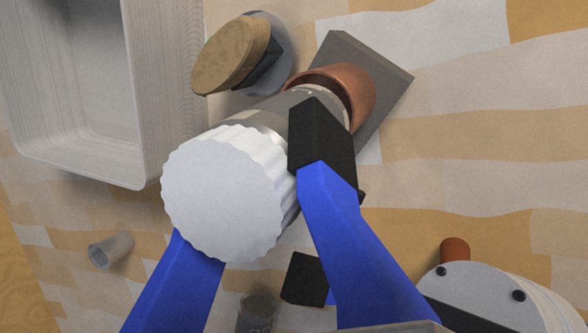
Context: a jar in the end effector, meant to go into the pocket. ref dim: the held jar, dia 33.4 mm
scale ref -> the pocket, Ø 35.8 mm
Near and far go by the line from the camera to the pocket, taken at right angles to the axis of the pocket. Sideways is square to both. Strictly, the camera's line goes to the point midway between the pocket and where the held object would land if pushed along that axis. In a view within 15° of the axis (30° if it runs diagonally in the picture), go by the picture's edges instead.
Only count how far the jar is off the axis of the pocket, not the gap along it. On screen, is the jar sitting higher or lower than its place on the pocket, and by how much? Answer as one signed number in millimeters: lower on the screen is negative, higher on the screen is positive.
-3.0 mm

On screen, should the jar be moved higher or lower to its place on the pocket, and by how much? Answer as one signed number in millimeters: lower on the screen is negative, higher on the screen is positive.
+3.0 mm

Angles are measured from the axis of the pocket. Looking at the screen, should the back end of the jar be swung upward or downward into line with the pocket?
upward

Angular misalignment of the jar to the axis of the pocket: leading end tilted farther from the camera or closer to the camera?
farther

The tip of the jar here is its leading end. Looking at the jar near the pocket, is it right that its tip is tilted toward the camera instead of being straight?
No

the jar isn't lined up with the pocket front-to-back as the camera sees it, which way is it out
forward, toward the camera

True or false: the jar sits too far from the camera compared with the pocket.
False

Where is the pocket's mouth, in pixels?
(314, 113)

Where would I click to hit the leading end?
(310, 123)

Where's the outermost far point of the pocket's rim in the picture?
(284, 131)

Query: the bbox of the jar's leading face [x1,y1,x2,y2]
[278, 88, 345, 155]

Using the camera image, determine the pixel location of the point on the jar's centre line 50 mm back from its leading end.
(263, 164)

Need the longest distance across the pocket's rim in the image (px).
78 px

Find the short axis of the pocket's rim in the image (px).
72 px

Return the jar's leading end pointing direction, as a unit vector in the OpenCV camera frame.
[0.33, -0.36, 0.87]

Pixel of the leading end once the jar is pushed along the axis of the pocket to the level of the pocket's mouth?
(320, 117)

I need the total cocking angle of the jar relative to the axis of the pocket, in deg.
5°
